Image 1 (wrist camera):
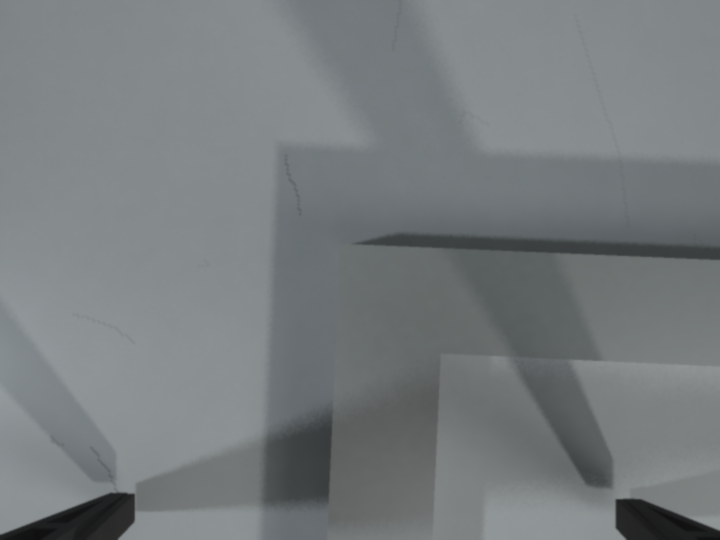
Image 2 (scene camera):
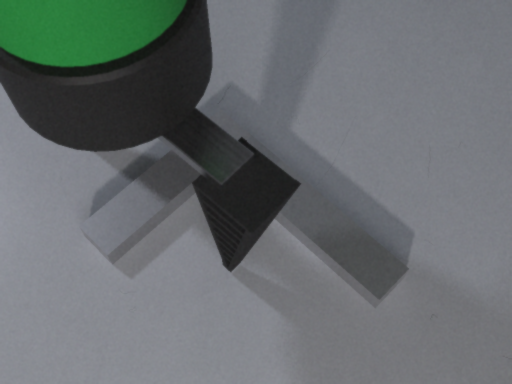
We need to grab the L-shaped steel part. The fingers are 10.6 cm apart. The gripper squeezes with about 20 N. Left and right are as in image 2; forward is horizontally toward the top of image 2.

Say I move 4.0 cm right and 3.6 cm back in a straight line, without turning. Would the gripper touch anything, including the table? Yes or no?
Yes
